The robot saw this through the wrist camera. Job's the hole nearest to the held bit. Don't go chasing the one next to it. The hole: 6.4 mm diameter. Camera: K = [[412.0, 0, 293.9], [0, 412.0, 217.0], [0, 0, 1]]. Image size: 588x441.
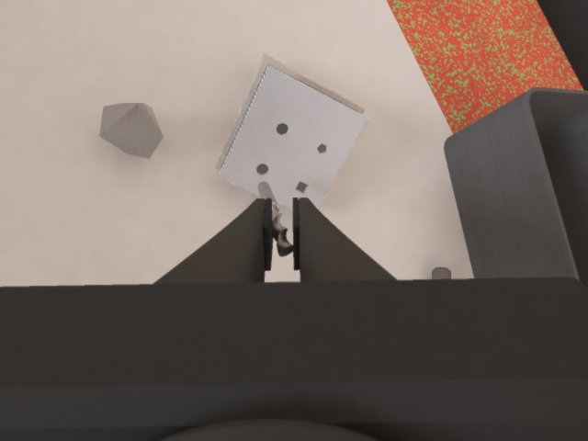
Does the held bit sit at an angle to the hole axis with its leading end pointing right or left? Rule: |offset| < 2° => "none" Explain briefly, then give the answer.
Leading end at [263, 187]
50 mm back along its center line: [278, 226]
If it were straight, that would be at [266, 235]
The difference has a component of 12.0 px right
At about 2.83 px/mm, that's 12.0 / 2.83 = 4.2 mm
Its rear end leans asin(4.2 / 50) = 5° that way, so its leading end points left
Answer: Left
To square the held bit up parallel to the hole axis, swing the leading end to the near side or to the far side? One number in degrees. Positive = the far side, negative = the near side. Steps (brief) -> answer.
Leading end at [263, 187]
50 mm back along its center line: [278, 226]
If it were straight, that would be at [266, 235]
The difference has a component of 7.0 px to the near side
At about 2.55 px/mm, that's 7.0 / 2.55 = 2.7 mm
Its rear end leans asin(2.7 / 50) = 3° that way, so its leading end points to the far side
Answer: -3
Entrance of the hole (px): [262, 169]
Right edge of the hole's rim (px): [268, 169]
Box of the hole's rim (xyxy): [256, 163, 268, 175]
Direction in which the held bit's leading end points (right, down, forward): [-0.17, -0.35, 0.92]
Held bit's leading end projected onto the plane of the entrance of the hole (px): [262, 169]
